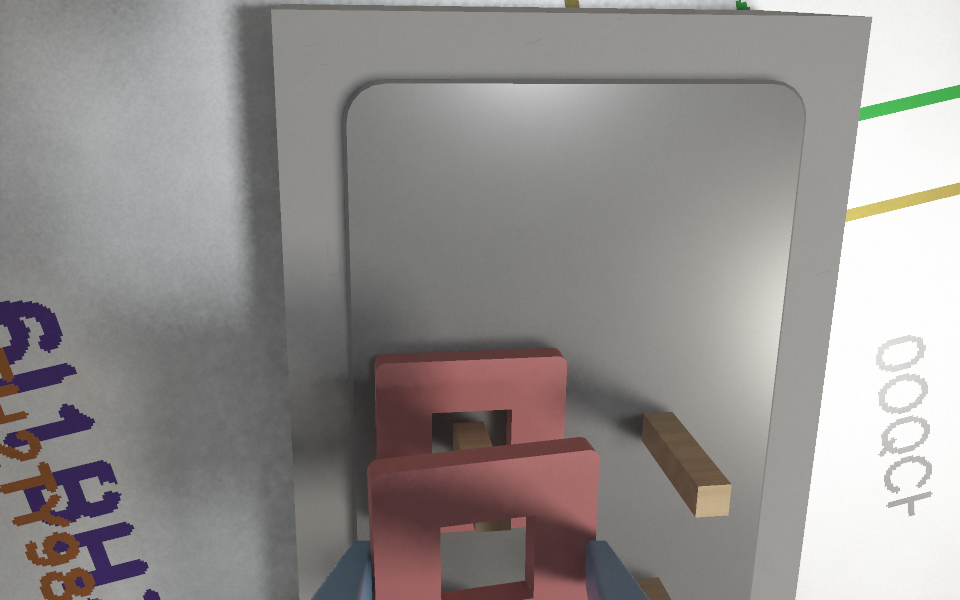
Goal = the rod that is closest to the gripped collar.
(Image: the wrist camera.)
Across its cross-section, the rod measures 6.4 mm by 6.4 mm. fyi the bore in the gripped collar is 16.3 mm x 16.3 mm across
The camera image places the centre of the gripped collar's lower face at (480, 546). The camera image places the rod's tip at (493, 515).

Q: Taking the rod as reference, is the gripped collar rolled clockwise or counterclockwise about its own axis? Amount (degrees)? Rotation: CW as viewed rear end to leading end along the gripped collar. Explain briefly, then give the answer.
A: Across its leading end, its midline runs from (370, 561) to (585, 532)
Matched to the rod, that would run from (370, 560) to (585, 534)
So it's rolled about 1° counterclockwise
So: 1 degree counterclockwise

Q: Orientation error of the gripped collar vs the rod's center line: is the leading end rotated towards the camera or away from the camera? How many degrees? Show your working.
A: If it were straight, the gripped collar would be seen about 33° from end-on
It's seen about 35° from end-on
Its rear end leans 35 - 33 = 2° away from the camera, so its leading end points towards the camera
So: 2 degrees towards

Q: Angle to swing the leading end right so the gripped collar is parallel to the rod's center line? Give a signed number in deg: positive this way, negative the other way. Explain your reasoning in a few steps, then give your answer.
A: Leading end at (480, 546)
10 mm back along its center line: (495, 579)
If it were straight, that would be at (489, 579)
The difference has a component of 5.1 px right
At about 6.1 px/mm, that's 5.1 / 6.1 = 0.8 mm
Its rear end leans asin(0.8 / 10) = 5° that way, so its leading end points left
So: +5

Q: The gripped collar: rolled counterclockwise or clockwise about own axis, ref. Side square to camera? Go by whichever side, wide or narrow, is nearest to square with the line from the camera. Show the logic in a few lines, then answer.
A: Across its leading end, its midline runs from (370, 561) to (585, 532)
Square to the camera, that would run from (378, 594) to (579, 499)
So it's rolled about 21° clockwise
So: clockwise

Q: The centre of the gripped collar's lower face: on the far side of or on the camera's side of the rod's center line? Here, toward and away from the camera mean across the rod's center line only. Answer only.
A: far side
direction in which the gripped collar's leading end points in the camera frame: [-0.24, -0.30, 0.92]
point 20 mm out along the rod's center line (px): (514, 579)
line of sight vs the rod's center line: 32 degrees
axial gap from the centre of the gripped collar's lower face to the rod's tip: 4.9 mm
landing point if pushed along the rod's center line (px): (476, 531)
